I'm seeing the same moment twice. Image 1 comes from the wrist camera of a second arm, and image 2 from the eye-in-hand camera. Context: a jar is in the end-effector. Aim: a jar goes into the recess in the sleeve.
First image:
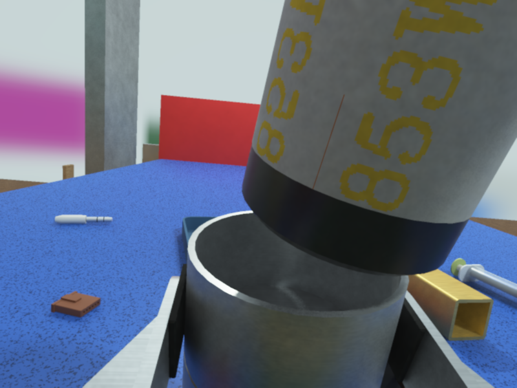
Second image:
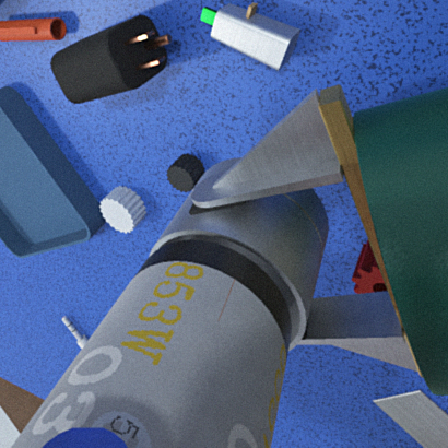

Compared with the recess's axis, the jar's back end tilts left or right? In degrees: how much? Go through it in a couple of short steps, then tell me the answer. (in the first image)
Leading end at (336, 215)
30 mm back along its center line: (387, 82)
If it were straight, that would be at (361, 79)
The difference has a component of 24.5 px right
At about 5.23 px/mm, that's 24.5 / 5.23 = 4.7 mm
Its back end leans asin(4.7 / 30) = 9° that way, so its leading end points left
=> 9° right

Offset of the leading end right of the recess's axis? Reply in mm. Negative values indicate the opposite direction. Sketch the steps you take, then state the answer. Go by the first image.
Leading end at (336, 215), recess at (295, 247)
Gap along the axis ≈ 10.8 mm
Pushed straight in, it lands at (328, 257)
Its miss has a component of 35.0 px right
Scale that way ≈ 4.11 px/mm
Offset = 35.0 / 4.11 = 8.5 mm
=> +8.5

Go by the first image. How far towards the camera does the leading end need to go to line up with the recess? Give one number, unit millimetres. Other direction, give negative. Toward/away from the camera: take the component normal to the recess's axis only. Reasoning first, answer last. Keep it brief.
The first image: leading end at (336, 215), recess at (295, 247)
The second image: leading end at (211, 305), recess at (220, 296)
Let g be the gap along the axis, d the offset away from the first image's camera, and s the offset to the right in the first image
s ≈ 8.5 mm
In the first image it looks 8.7 mm out along the axis: 0.9 g + 0.43 d - 0.02 s = 8.7
In the second image it looks -1.3 mm across the axis (right is positive): -0.92 d - 0.38 s = -1.3
Solving: g = 10.9 mm, d = -2.1 mm
=> -2.1

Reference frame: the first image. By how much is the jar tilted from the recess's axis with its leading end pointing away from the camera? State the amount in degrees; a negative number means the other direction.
+5
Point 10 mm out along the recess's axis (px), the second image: (209, 321)
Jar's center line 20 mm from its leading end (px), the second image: (188, 358)
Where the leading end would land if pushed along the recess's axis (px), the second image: (224, 278)
